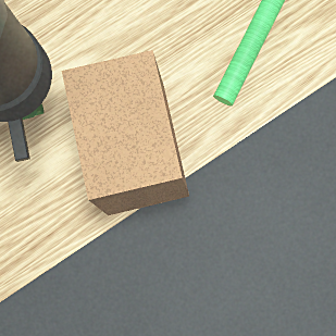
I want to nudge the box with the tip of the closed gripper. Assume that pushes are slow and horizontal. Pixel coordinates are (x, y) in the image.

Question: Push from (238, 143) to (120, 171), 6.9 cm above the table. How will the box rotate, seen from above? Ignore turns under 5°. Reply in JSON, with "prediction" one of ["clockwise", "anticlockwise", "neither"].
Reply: {"prediction": "clockwise"}
